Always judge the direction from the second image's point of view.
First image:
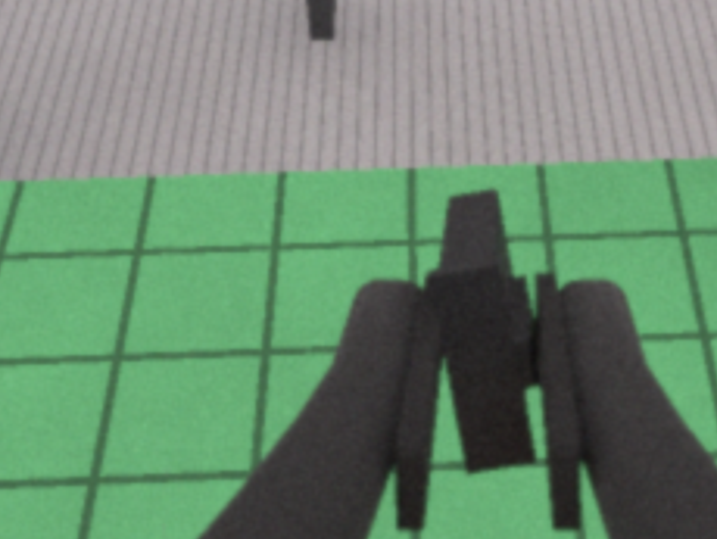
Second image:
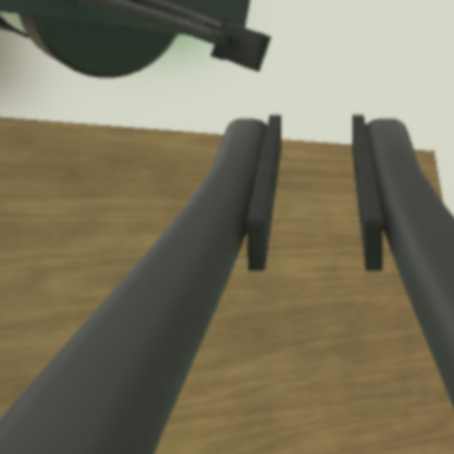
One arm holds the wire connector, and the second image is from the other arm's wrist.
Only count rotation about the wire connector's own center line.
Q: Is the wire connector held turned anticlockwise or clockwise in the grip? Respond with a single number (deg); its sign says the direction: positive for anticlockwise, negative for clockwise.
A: -10.3

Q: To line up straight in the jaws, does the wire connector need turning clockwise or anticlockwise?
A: anticlockwise
